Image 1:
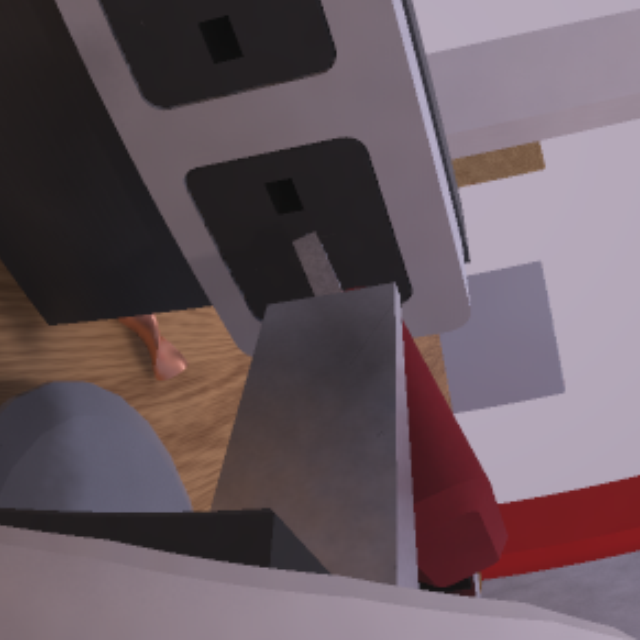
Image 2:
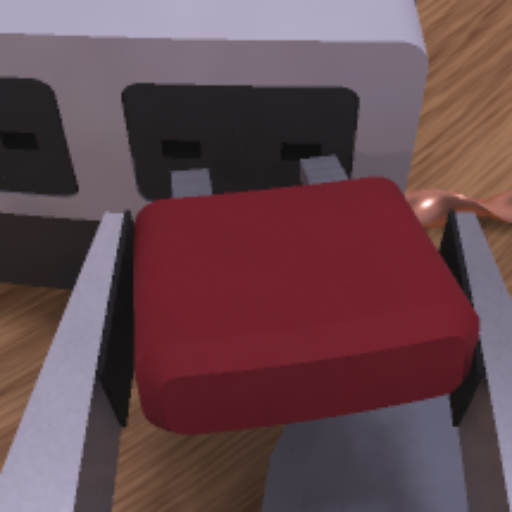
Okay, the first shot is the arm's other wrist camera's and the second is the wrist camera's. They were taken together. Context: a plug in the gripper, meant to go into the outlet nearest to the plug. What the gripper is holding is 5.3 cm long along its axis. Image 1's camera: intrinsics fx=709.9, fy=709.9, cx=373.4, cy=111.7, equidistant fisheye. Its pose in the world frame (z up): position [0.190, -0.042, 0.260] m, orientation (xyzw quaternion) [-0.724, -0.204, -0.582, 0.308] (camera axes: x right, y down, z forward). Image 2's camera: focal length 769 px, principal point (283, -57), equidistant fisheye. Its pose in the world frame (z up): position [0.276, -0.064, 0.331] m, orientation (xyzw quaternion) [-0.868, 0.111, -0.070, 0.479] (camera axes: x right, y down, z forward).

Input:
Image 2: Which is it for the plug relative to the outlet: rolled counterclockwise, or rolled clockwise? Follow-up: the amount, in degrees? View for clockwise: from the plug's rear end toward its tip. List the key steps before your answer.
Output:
Across its tip, its midline runs from (171, 180) to (335, 163)
Matched to the outlet, that would run from (171, 179) to (335, 164)
So it's rolled about 1° counterclockwise
So: 1° counterclockwise
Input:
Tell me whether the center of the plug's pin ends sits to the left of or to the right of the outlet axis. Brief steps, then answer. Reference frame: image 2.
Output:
Tip at (254, 172), outlet at (241, 151)
Gap along the axis ≈ 8.8 mm
Pushed straight in, it lands at (255, 136)
Its miss has a component of 13.8 px right
Scale that way ≈ 5.53 px/mm
Offset = 13.8 / 5.53 = 2.5 mm
So: Right
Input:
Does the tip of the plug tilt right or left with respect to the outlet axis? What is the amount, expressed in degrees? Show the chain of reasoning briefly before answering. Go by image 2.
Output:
Tip at (254, 172)
50 mm back along its center line: (314, 375)
If it were straight, that would be at (245, 448)
The difference has a component of 60.7 px right
At about 8.16 px/mm, that's 60.7 / 8.16 = 7.4 mm
Its rear end leans asin(7.4 / 50) = 9° that way, so its tip points left
So: 9° left
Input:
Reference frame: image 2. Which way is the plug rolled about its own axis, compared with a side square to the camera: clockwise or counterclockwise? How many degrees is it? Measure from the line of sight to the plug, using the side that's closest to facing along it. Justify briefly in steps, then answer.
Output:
Across its tip, its midline runs from (171, 180) to (335, 163)
Square to the camera, that would run from (174, 193) to (333, 150)
So it's rolled about 11° clockwise
So: 11° clockwise
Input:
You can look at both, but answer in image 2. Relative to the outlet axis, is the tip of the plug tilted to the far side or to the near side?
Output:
Far side
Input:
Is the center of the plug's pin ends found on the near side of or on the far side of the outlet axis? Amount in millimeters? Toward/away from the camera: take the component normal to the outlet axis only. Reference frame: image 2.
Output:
4.3 mm to the near side
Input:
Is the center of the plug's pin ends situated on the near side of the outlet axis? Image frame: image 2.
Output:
Yes
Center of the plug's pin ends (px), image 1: (327, 282)
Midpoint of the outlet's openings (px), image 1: (303, 242)
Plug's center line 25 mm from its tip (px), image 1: (380, 398)
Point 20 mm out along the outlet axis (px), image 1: (294, 325)
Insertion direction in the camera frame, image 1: [0.00, -0.53, 0.85]
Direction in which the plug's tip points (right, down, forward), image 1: [-0.36, -0.56, 0.75]
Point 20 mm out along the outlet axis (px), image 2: (236, 238)
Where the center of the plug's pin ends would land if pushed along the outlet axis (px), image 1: (329, 248)
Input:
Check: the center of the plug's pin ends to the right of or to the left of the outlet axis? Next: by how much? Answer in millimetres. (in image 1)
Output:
4.9 mm right
